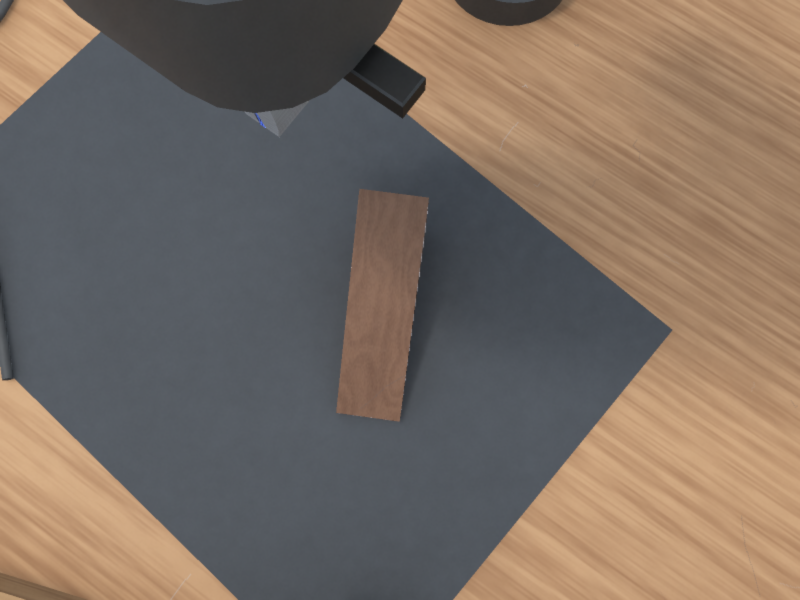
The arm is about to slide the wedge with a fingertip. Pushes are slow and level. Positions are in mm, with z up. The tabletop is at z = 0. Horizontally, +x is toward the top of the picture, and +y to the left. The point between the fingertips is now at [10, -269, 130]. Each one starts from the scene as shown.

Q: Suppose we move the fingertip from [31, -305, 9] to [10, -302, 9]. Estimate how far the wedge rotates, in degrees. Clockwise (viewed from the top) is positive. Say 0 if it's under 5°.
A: 0

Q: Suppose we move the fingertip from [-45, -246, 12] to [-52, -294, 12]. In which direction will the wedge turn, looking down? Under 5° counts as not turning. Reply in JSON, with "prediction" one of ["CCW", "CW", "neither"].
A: {"prediction": "CCW"}

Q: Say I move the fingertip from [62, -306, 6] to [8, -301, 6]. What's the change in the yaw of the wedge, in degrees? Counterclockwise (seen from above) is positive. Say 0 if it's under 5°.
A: 0
